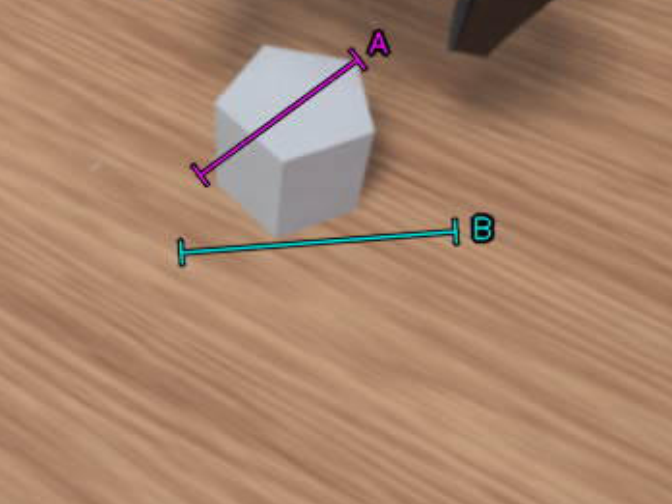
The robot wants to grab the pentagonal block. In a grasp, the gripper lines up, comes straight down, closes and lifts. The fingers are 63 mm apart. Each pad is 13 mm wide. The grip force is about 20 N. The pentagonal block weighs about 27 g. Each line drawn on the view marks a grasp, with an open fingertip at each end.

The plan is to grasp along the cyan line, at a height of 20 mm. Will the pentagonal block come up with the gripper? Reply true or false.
false
